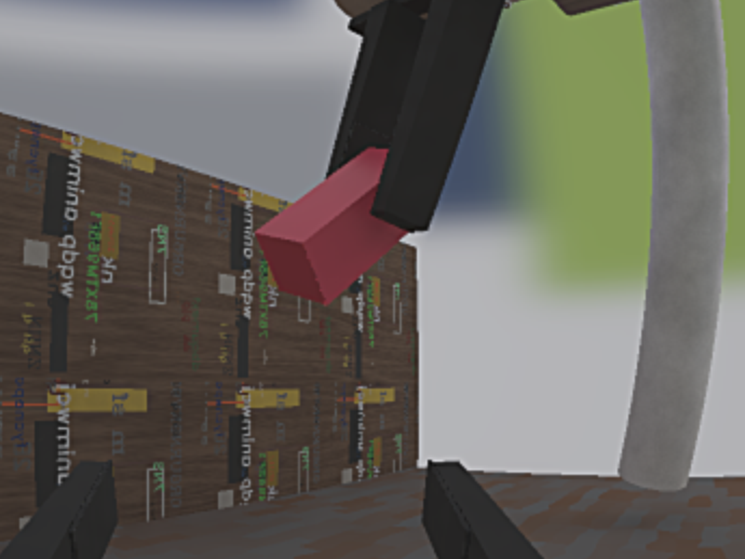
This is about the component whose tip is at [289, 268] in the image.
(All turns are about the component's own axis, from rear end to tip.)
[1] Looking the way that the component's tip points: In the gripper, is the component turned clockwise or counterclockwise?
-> Counterclockwise

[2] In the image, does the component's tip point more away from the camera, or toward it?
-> Toward
